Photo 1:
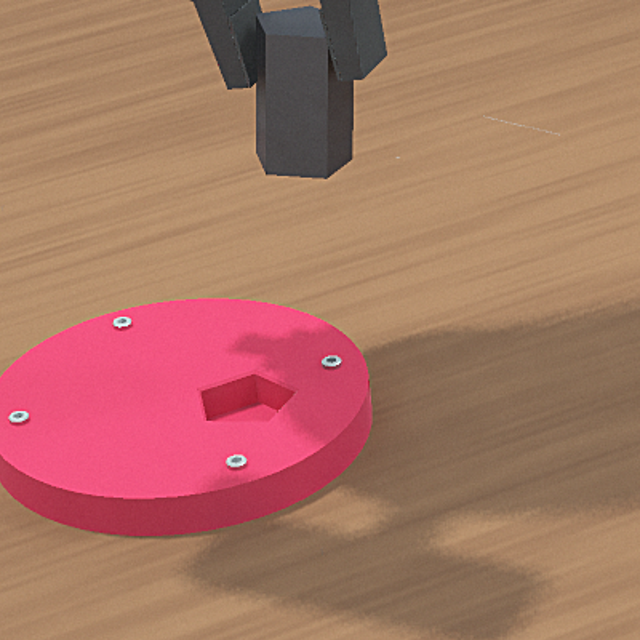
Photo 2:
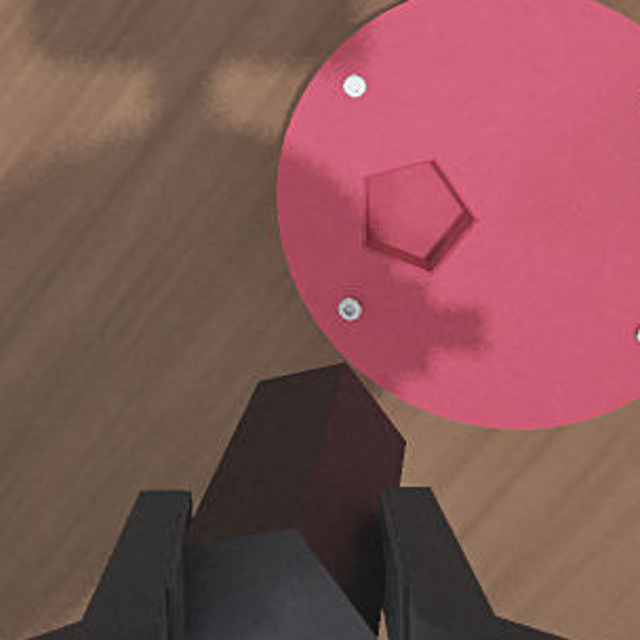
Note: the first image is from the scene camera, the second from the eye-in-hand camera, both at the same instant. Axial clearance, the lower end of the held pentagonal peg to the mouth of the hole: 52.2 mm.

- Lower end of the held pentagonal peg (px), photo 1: (302, 161)
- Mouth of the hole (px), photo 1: (244, 397)
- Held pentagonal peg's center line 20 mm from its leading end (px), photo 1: (302, 74)
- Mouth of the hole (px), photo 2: (414, 216)
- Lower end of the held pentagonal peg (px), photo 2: (324, 431)
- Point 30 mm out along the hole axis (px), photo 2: (410, 259)
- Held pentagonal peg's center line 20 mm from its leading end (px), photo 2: (292, 535)
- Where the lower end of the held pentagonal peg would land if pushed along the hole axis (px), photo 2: (357, 305)
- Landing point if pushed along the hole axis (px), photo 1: (325, 365)
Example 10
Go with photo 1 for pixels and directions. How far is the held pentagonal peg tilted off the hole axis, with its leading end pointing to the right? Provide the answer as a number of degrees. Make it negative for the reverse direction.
-6
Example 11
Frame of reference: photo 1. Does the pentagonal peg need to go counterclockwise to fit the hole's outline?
No
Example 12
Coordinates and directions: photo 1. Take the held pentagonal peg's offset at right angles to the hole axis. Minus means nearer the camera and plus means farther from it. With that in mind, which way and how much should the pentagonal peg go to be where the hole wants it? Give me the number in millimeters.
-10.3 mm
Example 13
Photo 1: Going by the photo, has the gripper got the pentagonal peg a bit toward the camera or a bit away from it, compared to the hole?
A bit away from the camera, 10.3 mm.
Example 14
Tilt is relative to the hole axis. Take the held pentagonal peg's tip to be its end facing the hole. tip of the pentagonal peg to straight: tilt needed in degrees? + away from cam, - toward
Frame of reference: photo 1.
+4°
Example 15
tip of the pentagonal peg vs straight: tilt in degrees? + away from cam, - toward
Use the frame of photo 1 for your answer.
-4°
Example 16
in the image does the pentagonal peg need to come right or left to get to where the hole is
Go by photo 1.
left
